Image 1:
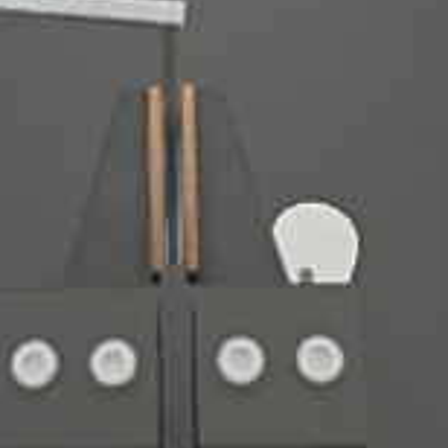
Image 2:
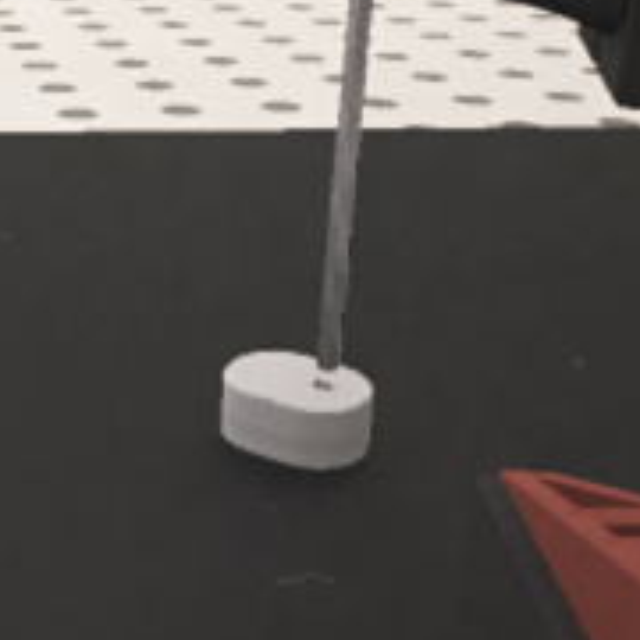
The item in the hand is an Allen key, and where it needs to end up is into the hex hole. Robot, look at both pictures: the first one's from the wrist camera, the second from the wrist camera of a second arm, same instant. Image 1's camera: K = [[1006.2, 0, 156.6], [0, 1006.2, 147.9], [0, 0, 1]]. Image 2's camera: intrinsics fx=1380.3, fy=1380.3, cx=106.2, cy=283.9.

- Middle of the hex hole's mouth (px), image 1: (306, 276)
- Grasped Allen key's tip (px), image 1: (174, 258)
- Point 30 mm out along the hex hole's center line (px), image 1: (326, 221)
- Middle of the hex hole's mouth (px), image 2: (325, 384)
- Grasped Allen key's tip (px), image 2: (327, 368)
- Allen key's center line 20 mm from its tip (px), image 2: (340, 222)
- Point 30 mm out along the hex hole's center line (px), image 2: (342, 194)
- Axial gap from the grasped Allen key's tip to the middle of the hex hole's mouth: 14.5 mm
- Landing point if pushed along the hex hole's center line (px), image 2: (318, 466)
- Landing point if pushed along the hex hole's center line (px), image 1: (175, 282)
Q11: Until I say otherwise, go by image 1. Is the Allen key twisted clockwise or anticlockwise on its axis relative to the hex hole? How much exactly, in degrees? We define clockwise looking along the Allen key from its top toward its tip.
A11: Hard to tell from this view: somewhere between 20° clockwise and 23° anticlockwise. I'd look again from closer, or from another side.
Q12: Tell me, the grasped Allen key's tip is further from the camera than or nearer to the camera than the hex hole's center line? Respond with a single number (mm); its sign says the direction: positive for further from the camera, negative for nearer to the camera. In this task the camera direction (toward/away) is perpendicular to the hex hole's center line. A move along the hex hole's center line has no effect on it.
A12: -6.1
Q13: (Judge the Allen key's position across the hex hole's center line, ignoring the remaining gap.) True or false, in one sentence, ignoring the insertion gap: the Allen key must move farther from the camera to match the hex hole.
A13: True, it must move farther from the camera.
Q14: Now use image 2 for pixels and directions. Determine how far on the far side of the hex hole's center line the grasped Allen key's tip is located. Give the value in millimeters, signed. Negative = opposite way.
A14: -25.5
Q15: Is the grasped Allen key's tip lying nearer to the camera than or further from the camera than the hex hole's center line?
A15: Nearer
